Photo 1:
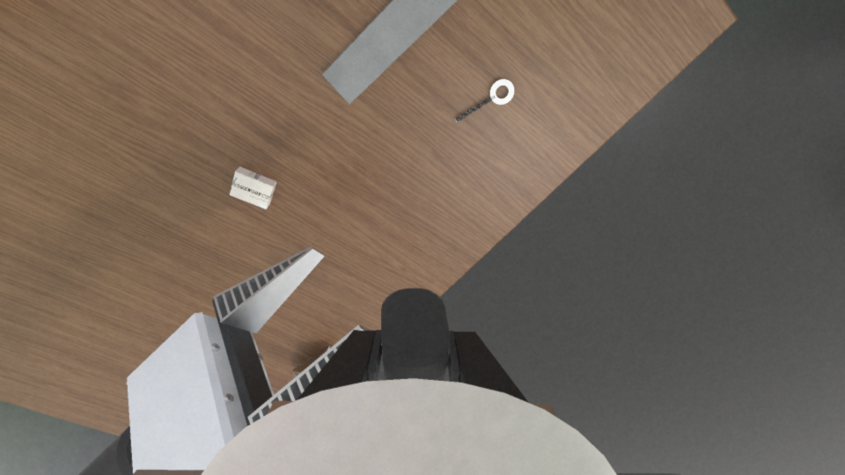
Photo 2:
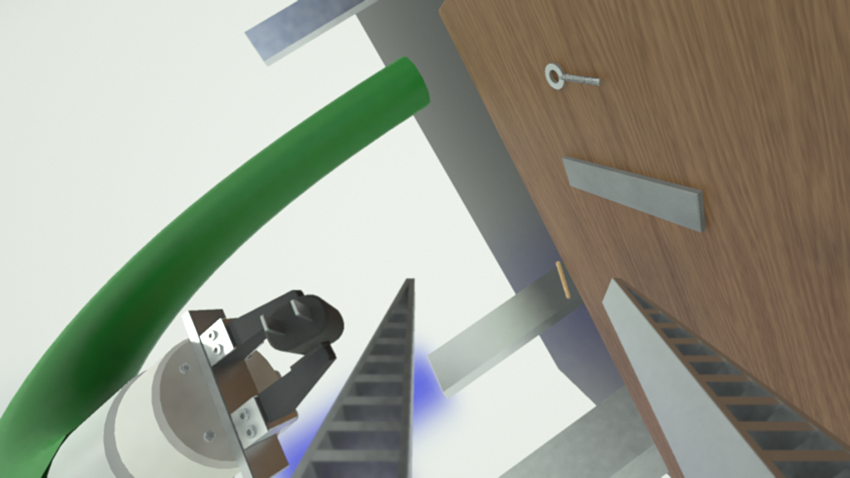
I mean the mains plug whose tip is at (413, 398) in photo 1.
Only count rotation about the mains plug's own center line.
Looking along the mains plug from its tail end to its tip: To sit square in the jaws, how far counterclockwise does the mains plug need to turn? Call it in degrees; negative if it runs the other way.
-5.0
